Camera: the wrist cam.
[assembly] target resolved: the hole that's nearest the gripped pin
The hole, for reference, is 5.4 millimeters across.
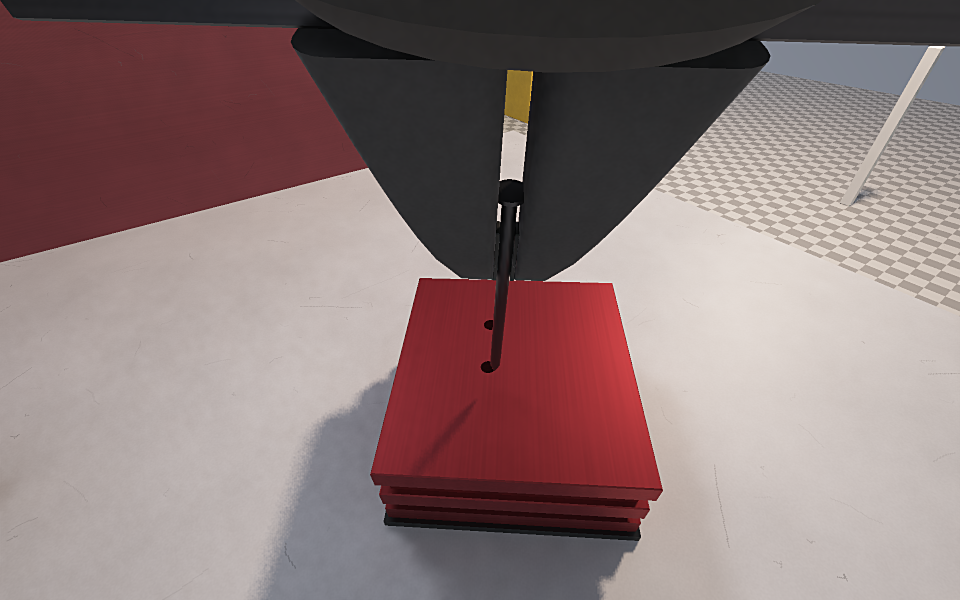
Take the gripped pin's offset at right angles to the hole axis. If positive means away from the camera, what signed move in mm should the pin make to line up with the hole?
+6 mm

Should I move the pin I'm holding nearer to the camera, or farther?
I should move it farther.

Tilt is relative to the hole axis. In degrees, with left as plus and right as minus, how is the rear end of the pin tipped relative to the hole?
-2°

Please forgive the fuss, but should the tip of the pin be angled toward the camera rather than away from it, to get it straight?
Yes

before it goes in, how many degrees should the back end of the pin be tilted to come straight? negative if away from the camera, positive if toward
-9°

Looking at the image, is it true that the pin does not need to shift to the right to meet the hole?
Yes
